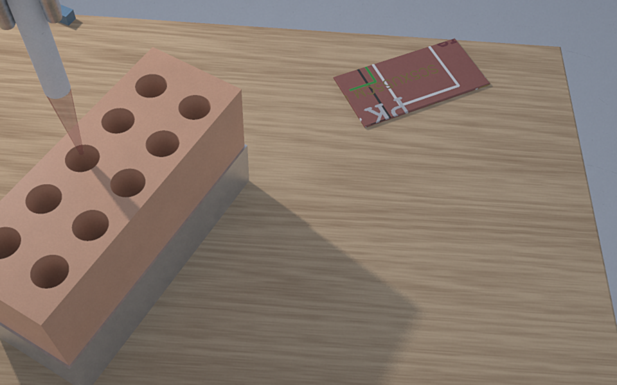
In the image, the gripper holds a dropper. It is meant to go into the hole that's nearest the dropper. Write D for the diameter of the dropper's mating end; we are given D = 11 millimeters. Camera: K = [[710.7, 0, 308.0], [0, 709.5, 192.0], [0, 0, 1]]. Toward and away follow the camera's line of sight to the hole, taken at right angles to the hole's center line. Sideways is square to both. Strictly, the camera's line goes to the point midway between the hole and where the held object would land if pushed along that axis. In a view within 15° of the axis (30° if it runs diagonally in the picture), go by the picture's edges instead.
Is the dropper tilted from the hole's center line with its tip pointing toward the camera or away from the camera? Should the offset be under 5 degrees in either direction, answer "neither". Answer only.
neither
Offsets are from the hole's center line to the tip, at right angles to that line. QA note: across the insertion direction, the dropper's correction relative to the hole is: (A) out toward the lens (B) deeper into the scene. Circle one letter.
A
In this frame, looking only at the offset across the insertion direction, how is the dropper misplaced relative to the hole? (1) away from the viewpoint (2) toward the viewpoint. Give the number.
1
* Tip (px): [81, 153]
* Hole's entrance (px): [82, 158]
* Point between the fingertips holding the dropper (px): [31, 17]
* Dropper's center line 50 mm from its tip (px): [55, 84]
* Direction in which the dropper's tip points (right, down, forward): [-0.04, 0.55, 0.84]
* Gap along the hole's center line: 1.0 mm
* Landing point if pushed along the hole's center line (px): [82, 154]
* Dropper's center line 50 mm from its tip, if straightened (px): [55, 84]
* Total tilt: 0.0 degrees
